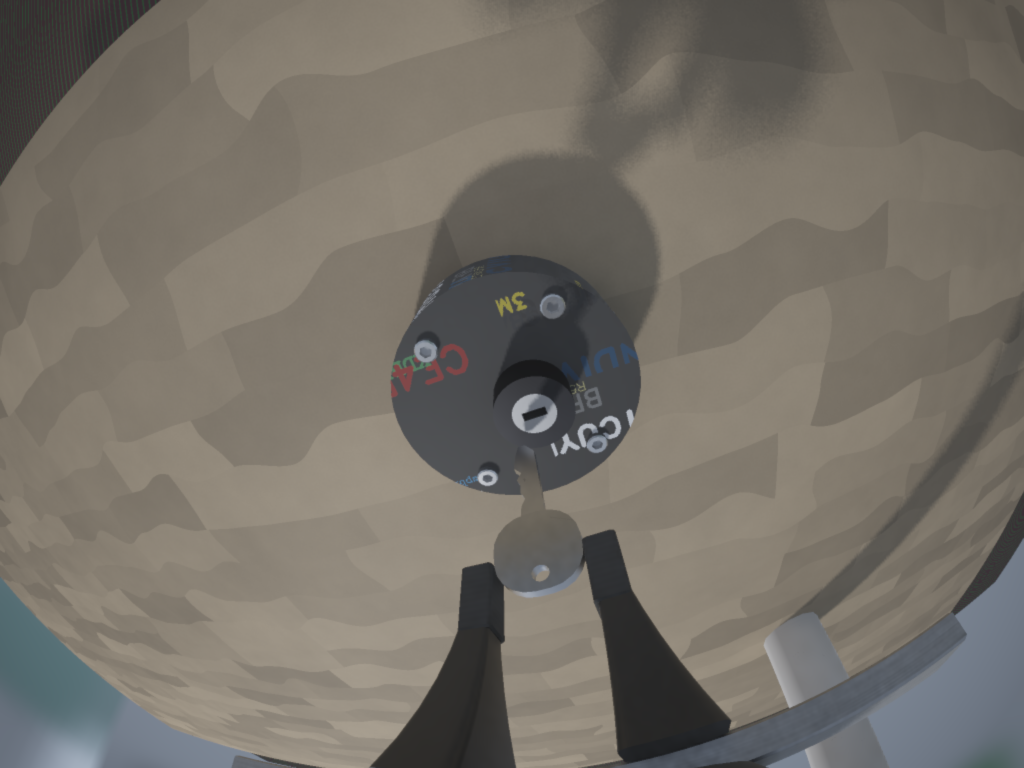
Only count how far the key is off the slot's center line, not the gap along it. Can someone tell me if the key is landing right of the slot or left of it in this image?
It's landing left of it.

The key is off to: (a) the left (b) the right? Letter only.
a

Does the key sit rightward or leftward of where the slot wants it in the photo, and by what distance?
Leftward, 4.3 mm

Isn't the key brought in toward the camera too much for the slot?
No

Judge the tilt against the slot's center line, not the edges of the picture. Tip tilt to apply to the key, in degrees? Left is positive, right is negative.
-3°

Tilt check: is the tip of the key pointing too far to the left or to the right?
left

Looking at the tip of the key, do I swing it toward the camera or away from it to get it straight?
Away

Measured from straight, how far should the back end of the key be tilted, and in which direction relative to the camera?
11°, toward the camera

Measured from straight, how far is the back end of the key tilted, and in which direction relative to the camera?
11°, away from the camera
